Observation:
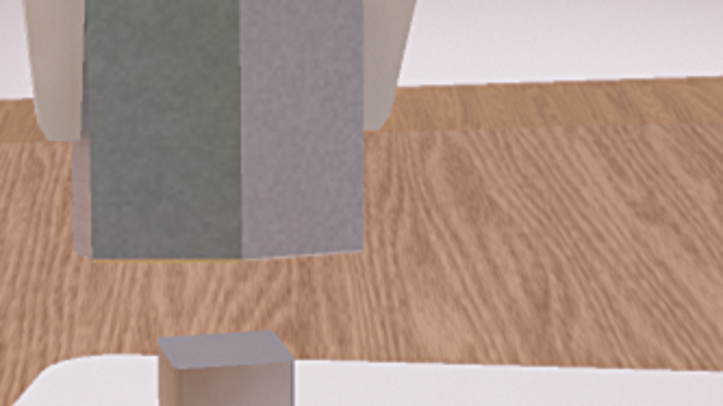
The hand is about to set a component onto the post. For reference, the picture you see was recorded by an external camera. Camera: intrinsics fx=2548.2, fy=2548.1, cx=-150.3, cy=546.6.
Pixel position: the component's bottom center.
x=214, y=253

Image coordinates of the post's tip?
x=224, y=349

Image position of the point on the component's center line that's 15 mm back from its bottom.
x=212, y=106

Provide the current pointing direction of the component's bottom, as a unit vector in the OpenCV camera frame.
[0.04, 0.98, 0.17]

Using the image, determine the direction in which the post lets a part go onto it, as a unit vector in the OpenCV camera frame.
[0.06, 0.94, 0.34]

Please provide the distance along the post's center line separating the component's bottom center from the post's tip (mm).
11

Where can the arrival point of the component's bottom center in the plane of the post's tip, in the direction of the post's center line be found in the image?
x=215, y=352

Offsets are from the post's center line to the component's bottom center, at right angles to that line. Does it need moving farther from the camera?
Yes.

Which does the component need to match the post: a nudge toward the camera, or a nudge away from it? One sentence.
It needs a nudge away from the camera.

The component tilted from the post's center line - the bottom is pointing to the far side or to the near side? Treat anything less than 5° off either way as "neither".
Near side

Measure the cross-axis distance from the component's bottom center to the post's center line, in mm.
2
